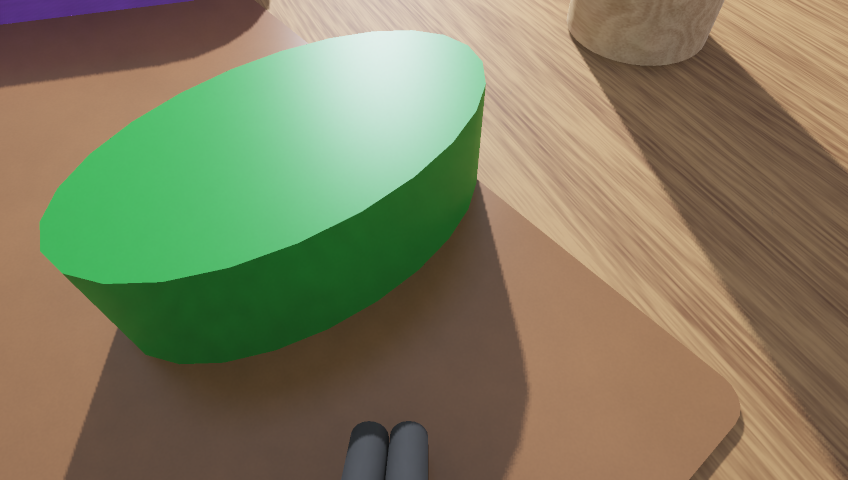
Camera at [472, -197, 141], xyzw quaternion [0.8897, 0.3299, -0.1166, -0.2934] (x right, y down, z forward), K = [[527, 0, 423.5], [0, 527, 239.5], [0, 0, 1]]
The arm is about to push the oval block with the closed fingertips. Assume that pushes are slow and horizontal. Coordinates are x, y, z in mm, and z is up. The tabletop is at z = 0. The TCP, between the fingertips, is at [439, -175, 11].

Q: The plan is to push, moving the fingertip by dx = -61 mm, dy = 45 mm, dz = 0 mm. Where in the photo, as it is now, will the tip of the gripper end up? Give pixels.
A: [347, 205]

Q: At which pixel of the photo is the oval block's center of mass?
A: [304, 185]

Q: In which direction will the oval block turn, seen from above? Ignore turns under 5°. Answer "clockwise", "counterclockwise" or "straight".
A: counterclockwise

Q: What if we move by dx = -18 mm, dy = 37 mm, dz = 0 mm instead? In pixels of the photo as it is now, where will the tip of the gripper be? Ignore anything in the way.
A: [432, 297]

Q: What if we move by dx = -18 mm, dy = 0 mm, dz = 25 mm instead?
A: [322, 348]

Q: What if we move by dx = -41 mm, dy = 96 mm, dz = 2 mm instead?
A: [490, 146]

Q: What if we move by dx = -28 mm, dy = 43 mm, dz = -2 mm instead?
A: [420, 266]
